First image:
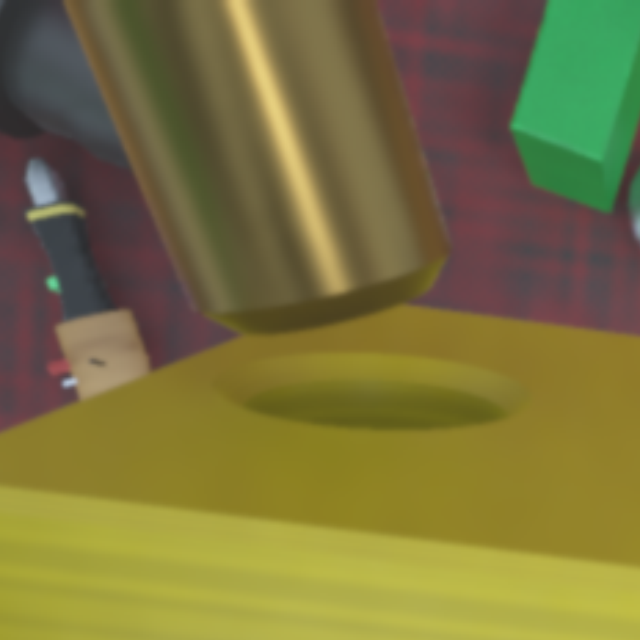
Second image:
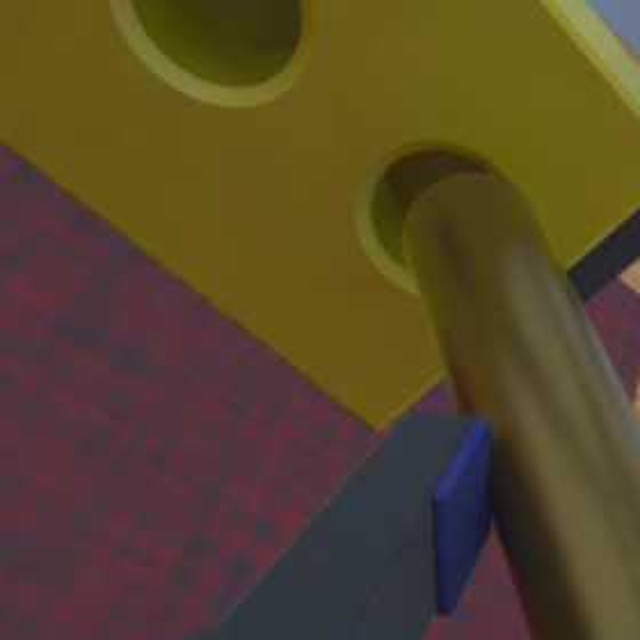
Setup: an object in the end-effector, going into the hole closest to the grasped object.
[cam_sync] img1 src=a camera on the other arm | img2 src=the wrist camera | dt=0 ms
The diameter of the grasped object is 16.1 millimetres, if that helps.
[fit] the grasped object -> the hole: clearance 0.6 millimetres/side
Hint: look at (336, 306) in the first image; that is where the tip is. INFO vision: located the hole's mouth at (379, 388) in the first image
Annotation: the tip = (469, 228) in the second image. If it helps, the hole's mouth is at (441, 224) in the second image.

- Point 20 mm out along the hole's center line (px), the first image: (369, 71)
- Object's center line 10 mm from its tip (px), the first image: (276, 141)
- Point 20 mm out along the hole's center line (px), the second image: (427, 295)
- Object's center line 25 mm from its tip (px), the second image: (520, 352)
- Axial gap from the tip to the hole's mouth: 6.1 mm
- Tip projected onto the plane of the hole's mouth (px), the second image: (472, 208)
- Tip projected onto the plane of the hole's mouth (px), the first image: (340, 400)
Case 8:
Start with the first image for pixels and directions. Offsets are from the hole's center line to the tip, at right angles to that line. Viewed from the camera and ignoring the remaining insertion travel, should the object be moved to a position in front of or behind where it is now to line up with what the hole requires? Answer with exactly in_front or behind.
behind
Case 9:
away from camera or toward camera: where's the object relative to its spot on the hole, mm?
toward camera, 3.6 mm
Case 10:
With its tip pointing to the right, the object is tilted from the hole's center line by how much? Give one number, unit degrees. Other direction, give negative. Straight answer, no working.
17
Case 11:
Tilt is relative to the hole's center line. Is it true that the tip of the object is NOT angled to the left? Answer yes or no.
yes
